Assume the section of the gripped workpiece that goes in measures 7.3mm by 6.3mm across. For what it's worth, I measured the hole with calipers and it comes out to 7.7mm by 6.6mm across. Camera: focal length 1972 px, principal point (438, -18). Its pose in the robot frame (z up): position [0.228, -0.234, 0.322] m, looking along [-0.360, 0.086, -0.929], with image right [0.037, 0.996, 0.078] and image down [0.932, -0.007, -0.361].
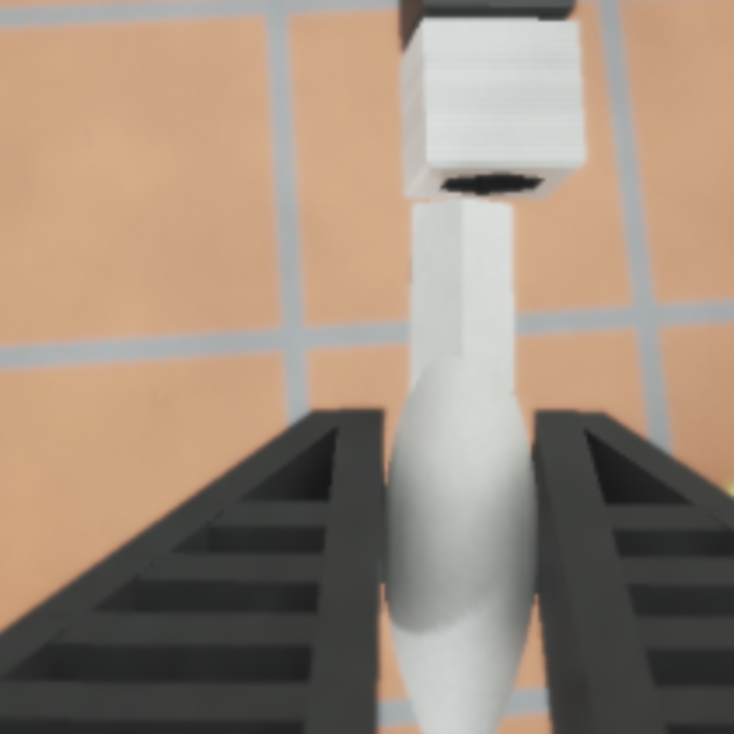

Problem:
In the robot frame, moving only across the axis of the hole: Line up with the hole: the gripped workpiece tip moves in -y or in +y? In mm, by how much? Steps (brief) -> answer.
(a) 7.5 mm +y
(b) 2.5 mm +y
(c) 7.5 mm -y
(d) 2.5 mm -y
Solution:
Move right ≈ 2.0 mm, along [0.01, 0.99, 0.11]
Move away from the camera ≈ 4.7 mm, along [-0.07, 0.11, -0.99]
y: 2.0 × 0.99 + 4.7 × 0.11 = 2.5 mm
So: b

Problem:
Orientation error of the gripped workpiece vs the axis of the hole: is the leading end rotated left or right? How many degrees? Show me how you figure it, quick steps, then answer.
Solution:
Leading end at (461, 209)
30 mm back along its center line: (459, 710)
If it were straight, that would be at (479, 710)
The difference has a component of 19.7 px left
At about 16.91 px/mm, that's 19.7 / 16.91 = 1.2 mm
Its rear end leans asin(1.2 / 30) = 2° that way, so its leading end points right
So: right, 2°

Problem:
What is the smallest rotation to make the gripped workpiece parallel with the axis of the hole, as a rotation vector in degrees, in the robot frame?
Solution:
[0, 1, 2]

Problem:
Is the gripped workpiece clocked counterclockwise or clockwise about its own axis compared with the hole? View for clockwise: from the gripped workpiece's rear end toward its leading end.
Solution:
counterclockwise

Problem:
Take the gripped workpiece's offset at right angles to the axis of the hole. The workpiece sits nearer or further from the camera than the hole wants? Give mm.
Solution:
Nearer, 4.7 mm.

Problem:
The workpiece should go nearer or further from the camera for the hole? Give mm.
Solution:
Further, 4.7 mm.

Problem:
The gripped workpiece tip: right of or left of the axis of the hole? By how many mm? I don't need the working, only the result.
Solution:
left, 2.0 mm

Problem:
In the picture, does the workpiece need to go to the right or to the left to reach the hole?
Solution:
It needs to go to the right.

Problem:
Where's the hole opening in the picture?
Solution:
(491, 184)

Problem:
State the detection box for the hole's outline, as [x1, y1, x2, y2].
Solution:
[438, 173, 545, 194]

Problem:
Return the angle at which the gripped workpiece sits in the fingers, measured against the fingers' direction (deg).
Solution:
61°

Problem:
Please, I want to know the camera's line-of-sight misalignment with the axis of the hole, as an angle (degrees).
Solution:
79°

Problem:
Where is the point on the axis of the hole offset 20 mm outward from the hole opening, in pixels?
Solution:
(504, 495)

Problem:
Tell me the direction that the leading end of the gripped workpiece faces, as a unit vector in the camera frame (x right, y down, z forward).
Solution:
[0.01, -0.95, 0.31]

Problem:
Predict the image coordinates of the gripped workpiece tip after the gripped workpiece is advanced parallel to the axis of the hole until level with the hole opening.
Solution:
(460, 171)

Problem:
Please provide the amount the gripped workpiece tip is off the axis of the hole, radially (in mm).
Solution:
5.1 mm
